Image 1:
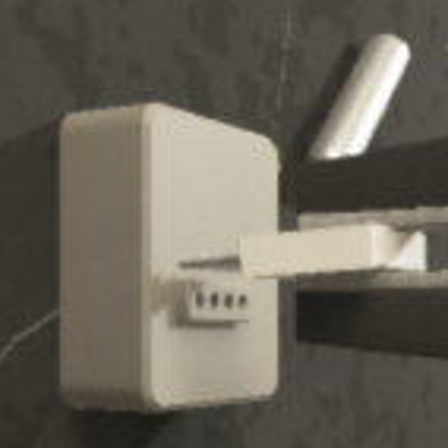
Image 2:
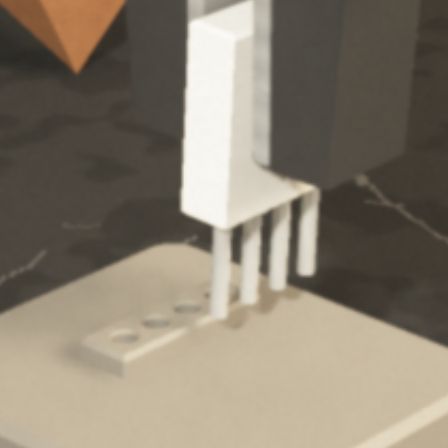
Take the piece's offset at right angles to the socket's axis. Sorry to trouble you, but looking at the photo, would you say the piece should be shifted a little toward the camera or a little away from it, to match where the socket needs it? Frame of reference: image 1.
away

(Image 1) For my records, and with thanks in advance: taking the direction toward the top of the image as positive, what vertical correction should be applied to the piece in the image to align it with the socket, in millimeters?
-5 mm

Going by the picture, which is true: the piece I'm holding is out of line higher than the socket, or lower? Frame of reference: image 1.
higher

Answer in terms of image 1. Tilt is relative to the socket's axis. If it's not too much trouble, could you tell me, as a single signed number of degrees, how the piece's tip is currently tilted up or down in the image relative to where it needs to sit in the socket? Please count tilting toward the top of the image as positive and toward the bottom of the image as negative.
-2.4°
